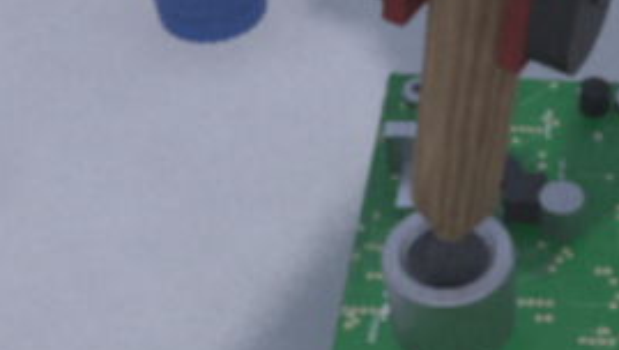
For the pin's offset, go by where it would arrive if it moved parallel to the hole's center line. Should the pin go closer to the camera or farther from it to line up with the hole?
Farther
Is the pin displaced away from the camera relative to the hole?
No
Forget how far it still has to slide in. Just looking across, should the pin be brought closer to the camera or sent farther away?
farther away
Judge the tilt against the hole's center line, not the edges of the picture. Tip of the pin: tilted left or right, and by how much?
Left by 8.4°
